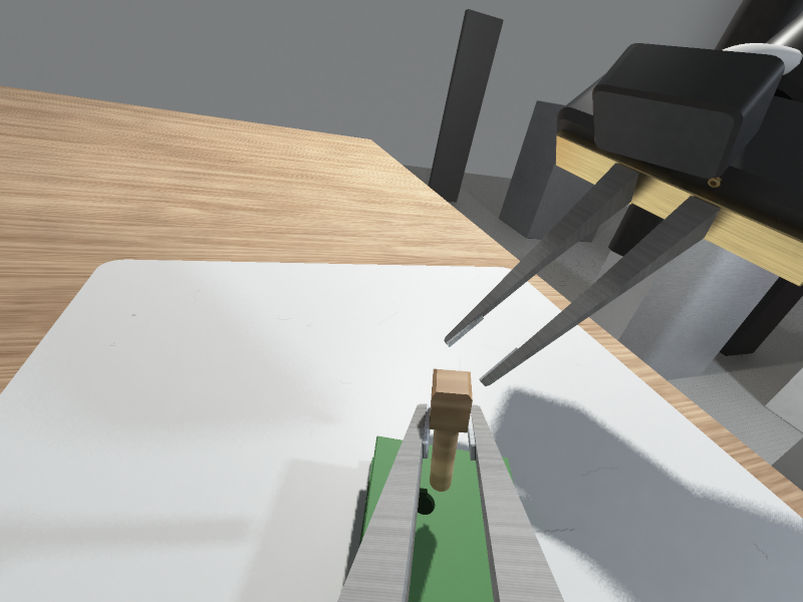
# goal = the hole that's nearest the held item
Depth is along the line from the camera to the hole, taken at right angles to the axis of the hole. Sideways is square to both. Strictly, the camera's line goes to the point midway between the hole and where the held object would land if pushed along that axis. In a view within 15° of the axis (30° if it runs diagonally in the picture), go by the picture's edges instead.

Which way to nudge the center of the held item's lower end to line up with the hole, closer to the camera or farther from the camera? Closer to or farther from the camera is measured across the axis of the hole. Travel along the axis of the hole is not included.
closer

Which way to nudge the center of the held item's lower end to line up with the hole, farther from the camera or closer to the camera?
closer

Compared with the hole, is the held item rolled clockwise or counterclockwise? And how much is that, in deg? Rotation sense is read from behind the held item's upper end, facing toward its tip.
2 degrees clockwise

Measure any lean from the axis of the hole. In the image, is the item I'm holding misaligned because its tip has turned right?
Yes

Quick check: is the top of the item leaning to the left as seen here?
Yes.

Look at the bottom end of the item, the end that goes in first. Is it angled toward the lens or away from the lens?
away

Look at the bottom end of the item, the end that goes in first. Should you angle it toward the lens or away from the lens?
toward

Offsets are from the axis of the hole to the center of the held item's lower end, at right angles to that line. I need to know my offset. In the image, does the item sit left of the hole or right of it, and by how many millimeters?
Right of it, 2.7 mm
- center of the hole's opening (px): (423, 502)
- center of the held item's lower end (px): (440, 480)
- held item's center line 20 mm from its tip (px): (444, 444)
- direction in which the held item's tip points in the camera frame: [-0.01, 0.83, 0.56]
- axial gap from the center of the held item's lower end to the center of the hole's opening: 12.7 mm
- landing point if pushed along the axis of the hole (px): (431, 502)
